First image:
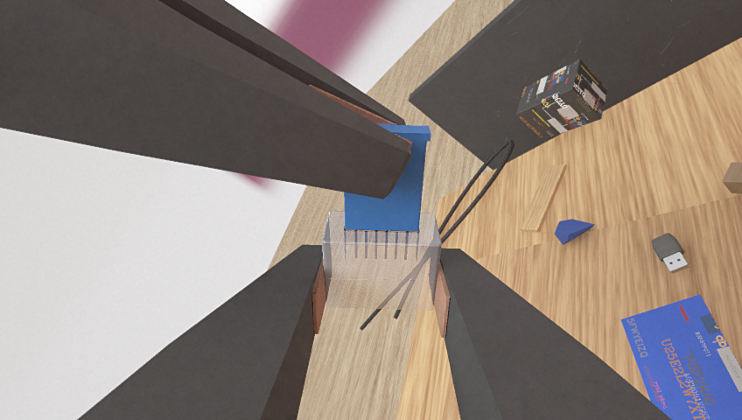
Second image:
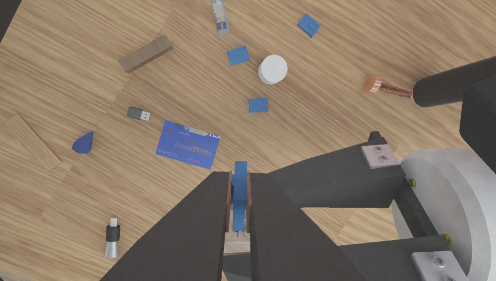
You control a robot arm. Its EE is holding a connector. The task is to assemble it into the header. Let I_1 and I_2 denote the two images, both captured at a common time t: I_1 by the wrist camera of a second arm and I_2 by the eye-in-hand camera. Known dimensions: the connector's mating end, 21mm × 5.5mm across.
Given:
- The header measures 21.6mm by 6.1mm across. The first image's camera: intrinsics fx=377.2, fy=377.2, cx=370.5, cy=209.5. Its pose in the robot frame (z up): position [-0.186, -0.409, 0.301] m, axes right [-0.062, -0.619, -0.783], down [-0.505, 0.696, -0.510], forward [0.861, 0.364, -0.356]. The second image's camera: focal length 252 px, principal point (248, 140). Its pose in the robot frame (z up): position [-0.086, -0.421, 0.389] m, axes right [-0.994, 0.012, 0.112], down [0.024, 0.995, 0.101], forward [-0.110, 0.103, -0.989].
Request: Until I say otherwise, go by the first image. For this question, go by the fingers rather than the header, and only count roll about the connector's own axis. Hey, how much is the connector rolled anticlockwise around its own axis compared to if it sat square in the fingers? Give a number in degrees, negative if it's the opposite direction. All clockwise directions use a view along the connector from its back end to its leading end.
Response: 0

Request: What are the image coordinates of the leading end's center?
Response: (381, 225)

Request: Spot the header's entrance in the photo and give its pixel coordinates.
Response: (381, 226)

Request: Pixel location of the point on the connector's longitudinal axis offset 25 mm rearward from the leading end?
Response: (384, 143)

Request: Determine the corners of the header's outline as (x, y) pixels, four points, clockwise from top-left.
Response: (345, 219), (418, 221), (420, 233), (343, 231)

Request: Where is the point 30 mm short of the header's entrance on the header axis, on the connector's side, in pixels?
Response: (385, 125)

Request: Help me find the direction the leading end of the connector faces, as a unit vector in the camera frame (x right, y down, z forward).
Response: [-0.01, 0.86, 0.51]

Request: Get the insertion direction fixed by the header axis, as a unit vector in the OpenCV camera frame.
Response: [-0.01, 0.86, 0.51]

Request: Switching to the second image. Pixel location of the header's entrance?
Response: (238, 212)

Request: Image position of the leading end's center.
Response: (238, 212)

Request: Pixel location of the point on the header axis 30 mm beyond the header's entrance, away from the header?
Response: (240, 178)

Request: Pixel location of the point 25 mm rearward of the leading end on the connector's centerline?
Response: (240, 184)

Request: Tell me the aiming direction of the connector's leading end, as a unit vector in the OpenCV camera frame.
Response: [-0.06, 0.73, 0.69]

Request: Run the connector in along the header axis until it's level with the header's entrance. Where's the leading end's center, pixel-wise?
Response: (238, 212)

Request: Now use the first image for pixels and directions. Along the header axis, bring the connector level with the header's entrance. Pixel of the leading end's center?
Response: (381, 226)
